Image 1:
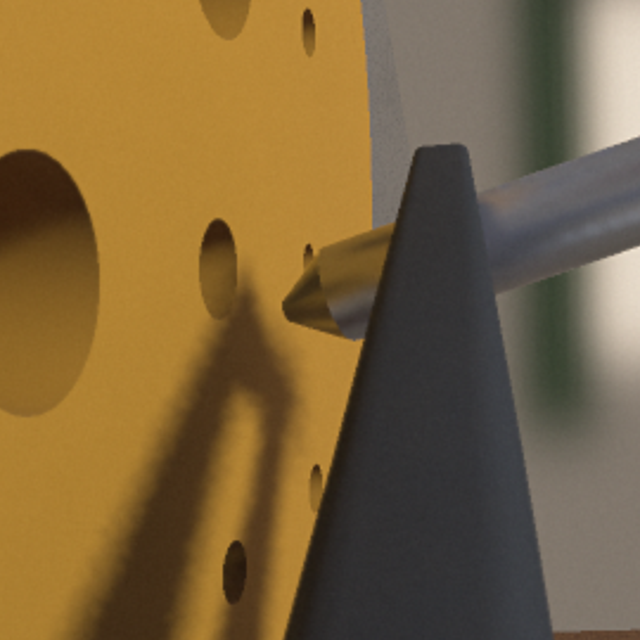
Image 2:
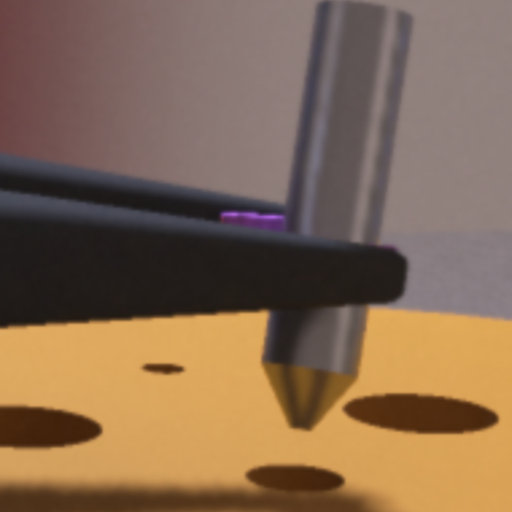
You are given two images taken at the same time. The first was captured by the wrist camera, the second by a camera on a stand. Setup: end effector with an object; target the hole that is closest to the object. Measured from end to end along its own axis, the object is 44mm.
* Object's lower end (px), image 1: (286, 311)
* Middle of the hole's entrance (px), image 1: (219, 269)
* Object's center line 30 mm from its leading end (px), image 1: (562, 217)
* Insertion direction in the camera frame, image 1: [-0.99, 0.02, 0.11]
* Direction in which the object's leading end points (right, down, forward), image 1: [-0.94, 0.33, 0.14]
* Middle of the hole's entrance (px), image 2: (295, 478)
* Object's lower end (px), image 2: (300, 429)
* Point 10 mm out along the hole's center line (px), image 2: (301, 385)
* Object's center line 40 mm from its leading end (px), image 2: (359, 46)
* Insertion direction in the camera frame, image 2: [-0.05, 0.96, 0.27]
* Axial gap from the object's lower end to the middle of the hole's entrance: 0.66 cm
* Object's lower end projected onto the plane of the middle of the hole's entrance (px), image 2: (296, 491)
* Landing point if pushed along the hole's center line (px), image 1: (228, 310)

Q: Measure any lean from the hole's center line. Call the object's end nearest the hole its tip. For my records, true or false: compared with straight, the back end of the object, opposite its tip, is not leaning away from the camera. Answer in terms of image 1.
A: True

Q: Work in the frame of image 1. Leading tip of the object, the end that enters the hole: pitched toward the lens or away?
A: Away

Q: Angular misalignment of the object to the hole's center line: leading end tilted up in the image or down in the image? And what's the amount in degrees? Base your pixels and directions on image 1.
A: Down, 18°

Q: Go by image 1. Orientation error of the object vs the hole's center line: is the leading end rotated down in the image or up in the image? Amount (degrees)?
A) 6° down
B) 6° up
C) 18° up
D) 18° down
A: D

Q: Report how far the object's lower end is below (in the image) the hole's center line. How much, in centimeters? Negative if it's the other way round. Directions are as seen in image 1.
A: 0.43

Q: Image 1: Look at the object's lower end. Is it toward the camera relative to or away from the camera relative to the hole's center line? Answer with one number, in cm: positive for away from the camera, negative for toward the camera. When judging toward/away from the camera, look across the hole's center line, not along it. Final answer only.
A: 0.25

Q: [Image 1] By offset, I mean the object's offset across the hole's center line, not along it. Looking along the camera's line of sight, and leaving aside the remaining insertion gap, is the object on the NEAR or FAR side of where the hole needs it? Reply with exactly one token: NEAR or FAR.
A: FAR
